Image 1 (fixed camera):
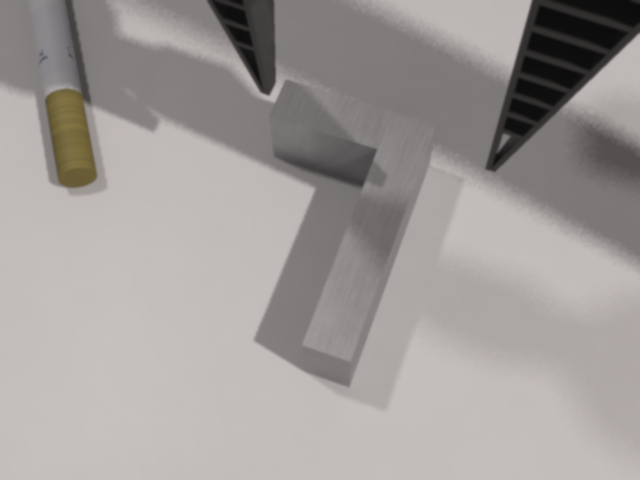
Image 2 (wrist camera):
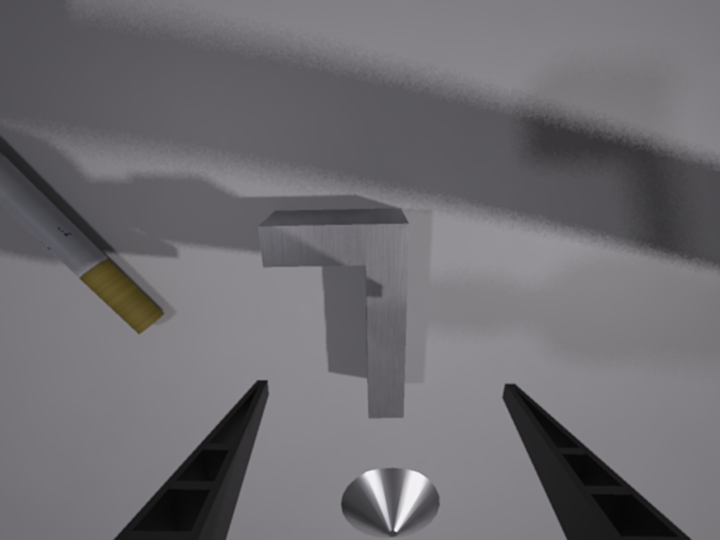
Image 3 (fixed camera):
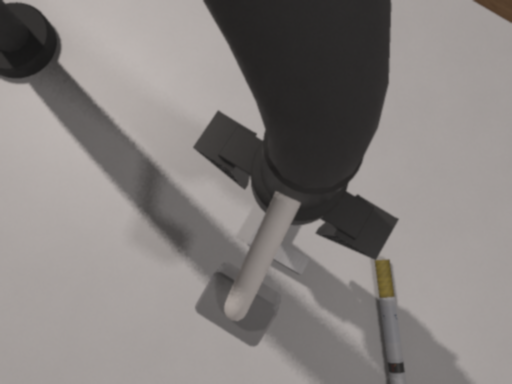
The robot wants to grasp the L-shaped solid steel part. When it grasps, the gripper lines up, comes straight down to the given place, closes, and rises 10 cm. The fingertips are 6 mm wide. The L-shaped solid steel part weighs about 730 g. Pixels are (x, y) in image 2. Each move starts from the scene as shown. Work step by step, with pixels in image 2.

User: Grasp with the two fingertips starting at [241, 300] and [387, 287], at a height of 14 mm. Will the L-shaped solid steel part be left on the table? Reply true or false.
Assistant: Way in: a finger hits the L-shaped solid steel part at [397, 297].
Answer: true

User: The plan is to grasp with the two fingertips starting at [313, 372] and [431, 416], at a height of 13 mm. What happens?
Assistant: Way in: clear.
The fingers overlap it by 20 mm from their tips.
They meet a corner or a slope.
That's too steep for friction to hold.
Answer: It slips out as the fingers close.

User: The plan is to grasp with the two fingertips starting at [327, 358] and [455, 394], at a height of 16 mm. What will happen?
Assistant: Way in: clear.
The fingers overlap it by 17 mm from their tips.
Width at the pads: 24 mm
Once gripped, the pads press on it about 20° from head-on.
Weight: about 730 g
Center of mass: [365, 292], 51 mm horizontally from the middle of where it's gripped
That's more twist than the pads can resist.
Answer: It swings in the fingers, since they grip too far from its center of mass.

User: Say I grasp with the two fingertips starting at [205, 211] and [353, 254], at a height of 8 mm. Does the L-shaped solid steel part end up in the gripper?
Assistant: Way in: a finger hits the L-shaped solid steel part at [355, 265].
Answer: No
